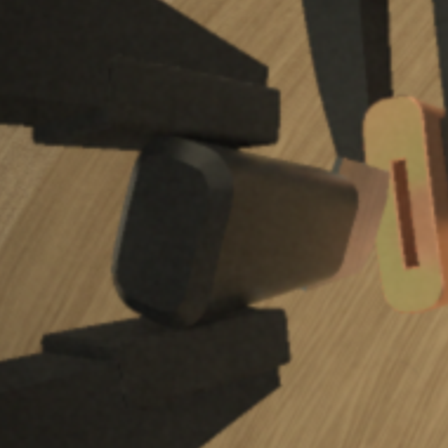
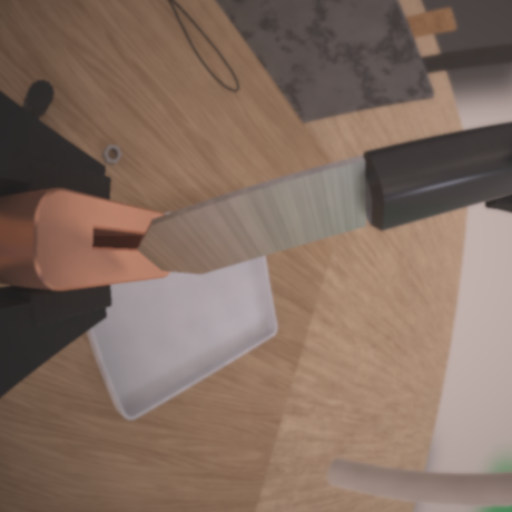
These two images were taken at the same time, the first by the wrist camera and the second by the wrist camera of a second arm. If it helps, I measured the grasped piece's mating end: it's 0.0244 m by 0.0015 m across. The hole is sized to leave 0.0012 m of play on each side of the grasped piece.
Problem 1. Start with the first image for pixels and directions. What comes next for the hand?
Tilt the grasped piece's back end 16° further from the camera, pivoting on its leading end. Roll it 26° anticlockwise, as seen from its back end. Move the grasped piece 1.8 mm toward the top of the picture and 4.3 mm nearer to the camera. Then push it straight in.

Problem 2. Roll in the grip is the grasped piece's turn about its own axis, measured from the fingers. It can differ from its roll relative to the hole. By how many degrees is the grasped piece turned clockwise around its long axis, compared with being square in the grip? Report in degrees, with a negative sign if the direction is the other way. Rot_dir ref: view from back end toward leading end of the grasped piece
20
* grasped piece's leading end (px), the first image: [379, 220]
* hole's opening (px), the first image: [403, 213]
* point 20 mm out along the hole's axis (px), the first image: [365, 212]
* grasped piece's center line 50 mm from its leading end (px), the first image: [322, 223]
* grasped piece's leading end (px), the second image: [150, 259]
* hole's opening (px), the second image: [129, 240]
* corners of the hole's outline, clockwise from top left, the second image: [94, 227], [157, 235], [157, 249], [94, 247]
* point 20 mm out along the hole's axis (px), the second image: [204, 239]
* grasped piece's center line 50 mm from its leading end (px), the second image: [358, 196]
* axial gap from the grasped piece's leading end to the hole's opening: 5.3 mm
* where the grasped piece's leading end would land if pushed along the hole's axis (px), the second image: [132, 259]
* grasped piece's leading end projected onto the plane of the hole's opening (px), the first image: [389, 220]

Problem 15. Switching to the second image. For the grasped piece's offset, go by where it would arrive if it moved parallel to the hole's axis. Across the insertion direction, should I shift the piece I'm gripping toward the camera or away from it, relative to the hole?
I should shift it toward the camera.

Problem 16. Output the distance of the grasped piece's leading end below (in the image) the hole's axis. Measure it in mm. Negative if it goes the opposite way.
4.5

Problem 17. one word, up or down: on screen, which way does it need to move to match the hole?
up
